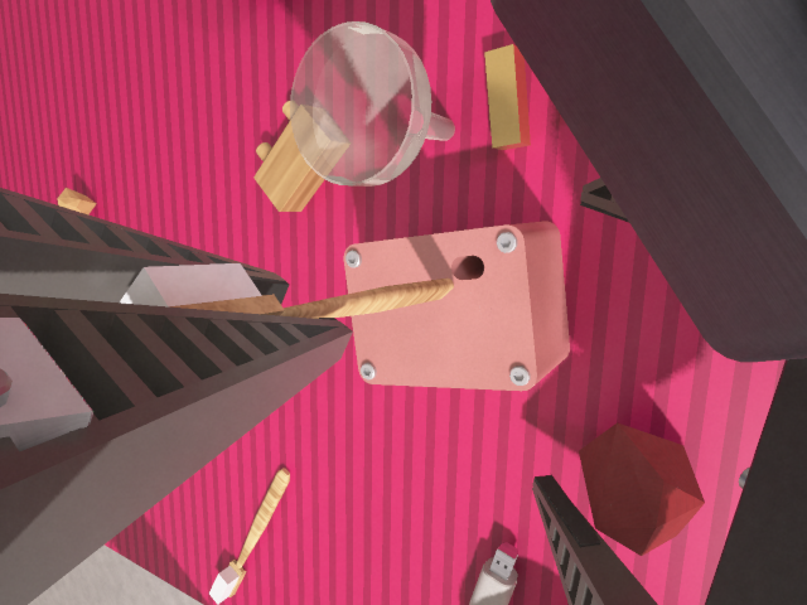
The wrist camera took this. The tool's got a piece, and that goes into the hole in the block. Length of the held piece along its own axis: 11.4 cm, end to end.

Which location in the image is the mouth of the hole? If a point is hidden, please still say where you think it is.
(467, 267)
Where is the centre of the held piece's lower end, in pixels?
(447, 288)
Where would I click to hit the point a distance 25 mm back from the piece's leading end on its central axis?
(413, 293)
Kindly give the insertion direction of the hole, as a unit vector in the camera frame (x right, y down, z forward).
[0.52, -0.16, 0.84]
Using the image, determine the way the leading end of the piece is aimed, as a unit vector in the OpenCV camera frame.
[0.47, -0.10, 0.88]
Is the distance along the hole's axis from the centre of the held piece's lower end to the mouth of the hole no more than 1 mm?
Yes
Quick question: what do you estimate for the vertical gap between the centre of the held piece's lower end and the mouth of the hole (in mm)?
1 mm
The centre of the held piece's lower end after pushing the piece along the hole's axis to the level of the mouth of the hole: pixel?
(448, 287)
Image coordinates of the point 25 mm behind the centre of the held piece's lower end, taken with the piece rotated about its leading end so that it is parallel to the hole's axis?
(409, 299)
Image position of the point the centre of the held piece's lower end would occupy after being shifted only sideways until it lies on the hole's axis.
(466, 268)
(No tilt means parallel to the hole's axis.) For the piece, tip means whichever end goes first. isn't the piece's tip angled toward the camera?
no
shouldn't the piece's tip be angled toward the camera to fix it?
yes
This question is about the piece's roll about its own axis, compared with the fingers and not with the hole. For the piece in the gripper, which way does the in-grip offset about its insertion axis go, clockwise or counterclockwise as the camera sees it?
clockwise
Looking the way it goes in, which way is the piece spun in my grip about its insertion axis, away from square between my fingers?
Clockwise
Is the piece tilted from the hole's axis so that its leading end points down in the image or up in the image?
Down
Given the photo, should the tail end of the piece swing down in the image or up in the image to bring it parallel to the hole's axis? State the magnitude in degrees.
Down, 3°
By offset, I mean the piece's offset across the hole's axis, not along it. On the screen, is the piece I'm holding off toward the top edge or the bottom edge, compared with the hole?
bottom
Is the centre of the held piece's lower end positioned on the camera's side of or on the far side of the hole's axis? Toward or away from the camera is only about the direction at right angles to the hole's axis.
Far side
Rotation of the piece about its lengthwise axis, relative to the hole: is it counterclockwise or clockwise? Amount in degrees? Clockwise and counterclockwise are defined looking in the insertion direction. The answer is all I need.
Counterclockwise, 36°
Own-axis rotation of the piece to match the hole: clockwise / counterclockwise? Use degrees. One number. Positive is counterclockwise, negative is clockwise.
-36
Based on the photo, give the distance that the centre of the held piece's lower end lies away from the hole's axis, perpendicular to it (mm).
10 mm
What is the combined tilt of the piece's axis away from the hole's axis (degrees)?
5°
